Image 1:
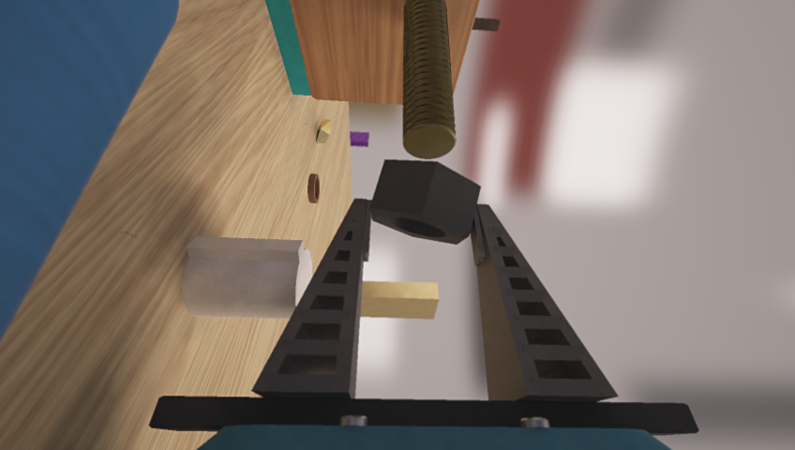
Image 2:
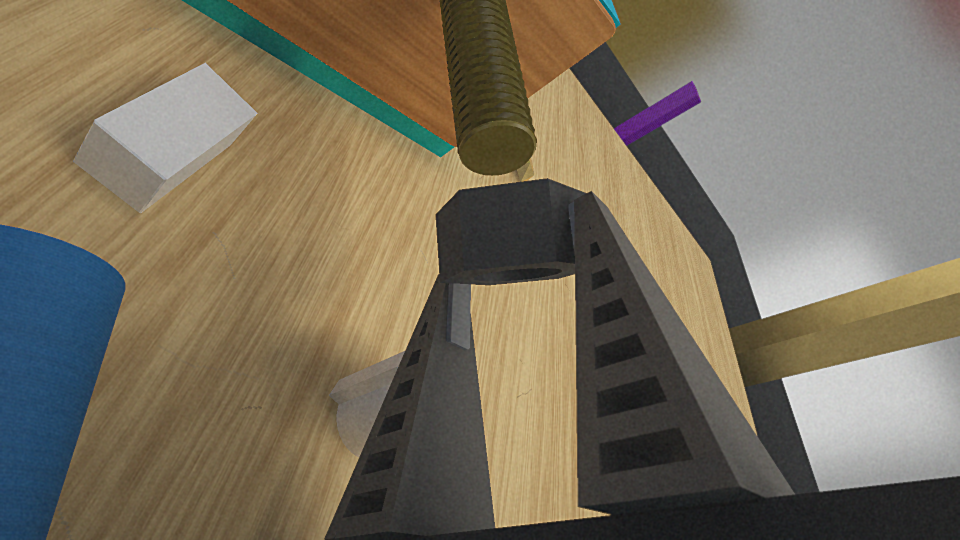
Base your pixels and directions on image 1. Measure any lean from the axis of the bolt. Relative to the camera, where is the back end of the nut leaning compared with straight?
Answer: Away from the camera
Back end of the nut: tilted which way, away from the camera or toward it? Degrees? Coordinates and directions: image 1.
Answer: Away from the camera, 10.9°
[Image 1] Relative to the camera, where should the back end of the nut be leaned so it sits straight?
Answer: Toward the camera
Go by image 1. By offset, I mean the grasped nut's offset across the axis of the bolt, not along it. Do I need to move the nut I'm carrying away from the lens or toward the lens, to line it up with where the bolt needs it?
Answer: I need to move it toward the lens.
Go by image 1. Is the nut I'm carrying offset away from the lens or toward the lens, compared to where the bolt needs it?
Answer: It's offset away from the lens.
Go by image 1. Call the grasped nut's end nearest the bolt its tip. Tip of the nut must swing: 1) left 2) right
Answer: 1
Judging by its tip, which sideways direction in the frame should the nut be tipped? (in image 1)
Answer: Left
